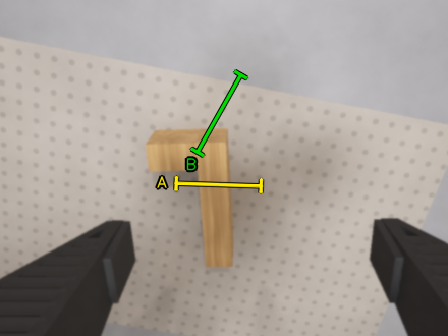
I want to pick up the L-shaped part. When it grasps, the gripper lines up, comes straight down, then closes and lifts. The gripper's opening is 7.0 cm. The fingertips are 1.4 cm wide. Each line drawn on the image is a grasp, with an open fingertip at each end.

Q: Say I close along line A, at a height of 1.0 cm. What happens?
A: It's held firmly, and lifts cleanly.
